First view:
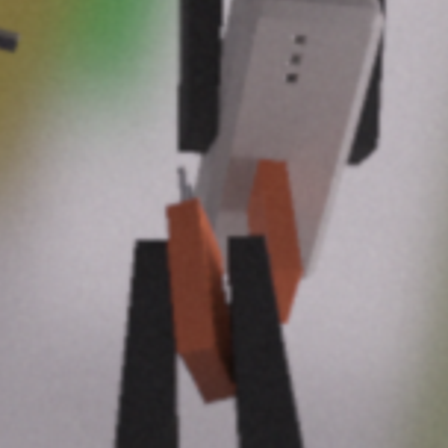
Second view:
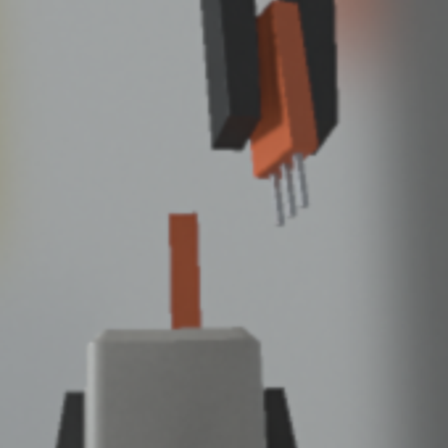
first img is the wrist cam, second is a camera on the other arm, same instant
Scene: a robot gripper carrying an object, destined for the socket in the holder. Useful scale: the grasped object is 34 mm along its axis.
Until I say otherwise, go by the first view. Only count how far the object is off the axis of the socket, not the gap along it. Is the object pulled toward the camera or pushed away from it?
pushed
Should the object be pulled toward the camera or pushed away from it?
pulled
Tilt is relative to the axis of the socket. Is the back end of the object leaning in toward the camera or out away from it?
away
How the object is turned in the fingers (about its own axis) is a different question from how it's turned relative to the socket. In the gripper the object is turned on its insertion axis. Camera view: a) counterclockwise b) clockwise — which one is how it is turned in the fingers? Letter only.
a
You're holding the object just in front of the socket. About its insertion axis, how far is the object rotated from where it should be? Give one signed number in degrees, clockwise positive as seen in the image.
-25°
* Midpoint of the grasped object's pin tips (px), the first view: (188, 186)
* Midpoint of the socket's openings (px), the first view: (295, 59)
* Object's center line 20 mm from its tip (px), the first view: (200, 292)
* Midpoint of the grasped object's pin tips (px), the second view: (292, 216)
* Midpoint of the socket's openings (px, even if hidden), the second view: (188, 342)
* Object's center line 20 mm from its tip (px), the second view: (276, 95)
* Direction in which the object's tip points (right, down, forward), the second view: [0.07, 0.81, -0.58]
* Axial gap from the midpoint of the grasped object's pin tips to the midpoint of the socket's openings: 20.7 mm
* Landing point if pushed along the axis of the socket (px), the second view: (301, 354)
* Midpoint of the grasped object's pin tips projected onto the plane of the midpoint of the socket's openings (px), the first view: (184, 98)
